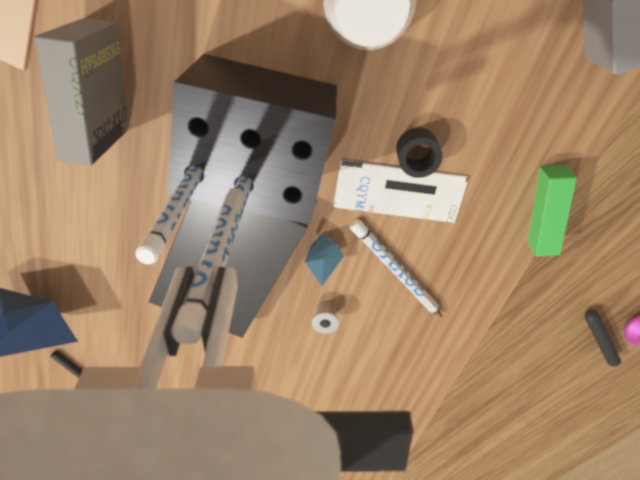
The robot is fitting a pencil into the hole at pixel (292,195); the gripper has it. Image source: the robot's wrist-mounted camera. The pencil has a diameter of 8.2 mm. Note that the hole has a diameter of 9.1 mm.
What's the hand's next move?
Tilt the pencil's back end 4.3 degrees away from the camera, pivoting on its leading end. Move the pencil 25.9 mm right and 7.2 mm away from the camera. Then slide it straight in.

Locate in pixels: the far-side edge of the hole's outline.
(290, 202)

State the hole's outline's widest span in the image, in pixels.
18 px

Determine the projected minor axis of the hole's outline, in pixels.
16 px

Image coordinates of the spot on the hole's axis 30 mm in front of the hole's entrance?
(286, 225)

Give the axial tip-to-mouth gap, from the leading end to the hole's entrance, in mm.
19.7 mm

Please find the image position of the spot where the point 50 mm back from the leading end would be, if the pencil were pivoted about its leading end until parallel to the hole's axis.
(215, 247)

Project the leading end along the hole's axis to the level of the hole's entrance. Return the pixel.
(245, 168)

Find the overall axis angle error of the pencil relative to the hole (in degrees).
4.5 degrees
